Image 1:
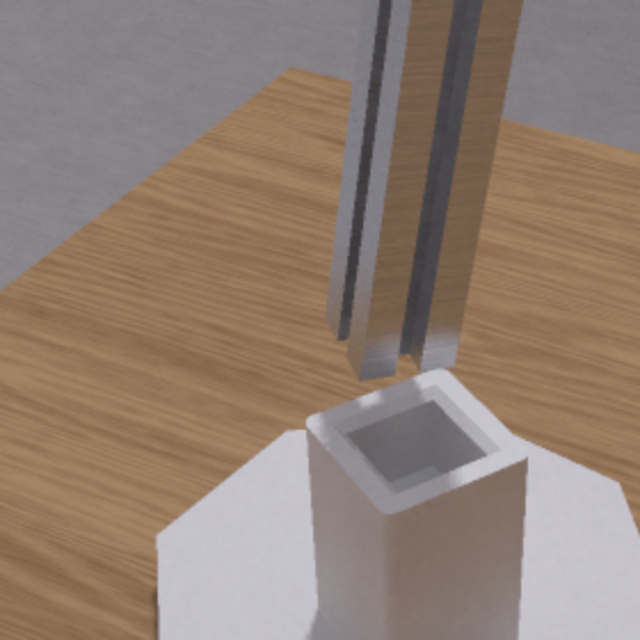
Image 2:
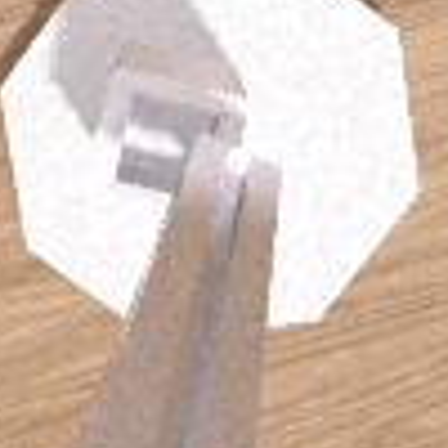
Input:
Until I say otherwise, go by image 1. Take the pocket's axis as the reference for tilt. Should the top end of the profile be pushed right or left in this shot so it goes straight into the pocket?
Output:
Left.
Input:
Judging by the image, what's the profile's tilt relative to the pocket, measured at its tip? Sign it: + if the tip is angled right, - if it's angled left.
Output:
-8°
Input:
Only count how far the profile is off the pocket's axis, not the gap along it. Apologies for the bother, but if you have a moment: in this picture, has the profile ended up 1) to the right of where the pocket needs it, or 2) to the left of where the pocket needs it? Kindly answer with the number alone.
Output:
2
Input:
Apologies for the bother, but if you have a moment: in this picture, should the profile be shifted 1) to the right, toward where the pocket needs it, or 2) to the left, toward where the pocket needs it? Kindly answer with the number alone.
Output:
1
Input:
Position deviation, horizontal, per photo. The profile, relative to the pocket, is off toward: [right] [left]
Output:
Left
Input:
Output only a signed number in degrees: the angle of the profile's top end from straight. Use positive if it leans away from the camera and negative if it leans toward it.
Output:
-2
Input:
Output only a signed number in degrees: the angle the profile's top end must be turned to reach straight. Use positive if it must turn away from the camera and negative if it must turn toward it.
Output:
2
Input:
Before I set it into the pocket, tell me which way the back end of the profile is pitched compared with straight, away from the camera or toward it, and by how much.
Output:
Toward the camera by 2°
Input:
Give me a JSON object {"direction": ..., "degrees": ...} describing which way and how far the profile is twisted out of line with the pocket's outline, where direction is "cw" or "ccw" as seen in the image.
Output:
{"direction": "cw", "degrees": 9}
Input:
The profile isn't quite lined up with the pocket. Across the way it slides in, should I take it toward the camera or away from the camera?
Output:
toward
